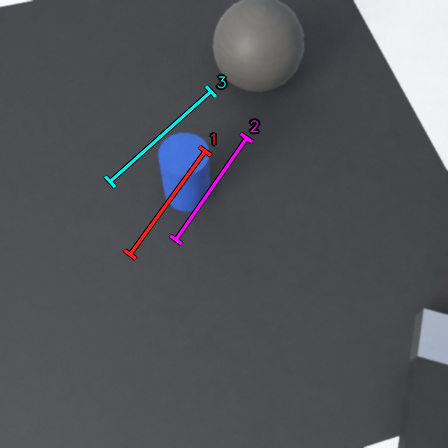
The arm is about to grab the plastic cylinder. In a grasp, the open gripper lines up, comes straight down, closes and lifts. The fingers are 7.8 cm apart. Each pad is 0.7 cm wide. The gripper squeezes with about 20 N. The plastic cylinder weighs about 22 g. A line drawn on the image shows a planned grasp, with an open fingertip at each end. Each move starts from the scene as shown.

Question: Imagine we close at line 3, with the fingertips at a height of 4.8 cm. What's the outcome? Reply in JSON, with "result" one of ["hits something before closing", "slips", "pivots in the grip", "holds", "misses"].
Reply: {"result": "misses"}

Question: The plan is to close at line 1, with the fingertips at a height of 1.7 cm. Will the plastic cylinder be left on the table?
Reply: No.
